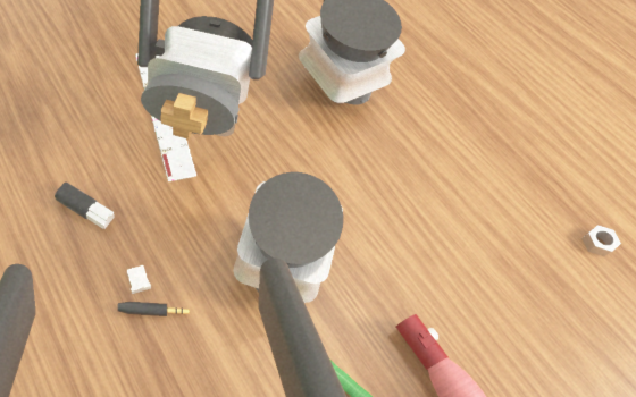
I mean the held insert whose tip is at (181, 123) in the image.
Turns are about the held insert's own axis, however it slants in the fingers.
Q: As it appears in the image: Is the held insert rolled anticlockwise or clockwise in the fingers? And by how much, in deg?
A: clockwise, 9°

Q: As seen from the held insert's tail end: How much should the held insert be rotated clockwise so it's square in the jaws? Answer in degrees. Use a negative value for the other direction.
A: 9

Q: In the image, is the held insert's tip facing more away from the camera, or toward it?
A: toward

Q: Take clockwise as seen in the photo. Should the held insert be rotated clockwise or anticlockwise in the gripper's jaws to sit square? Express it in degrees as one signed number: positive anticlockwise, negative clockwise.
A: 9
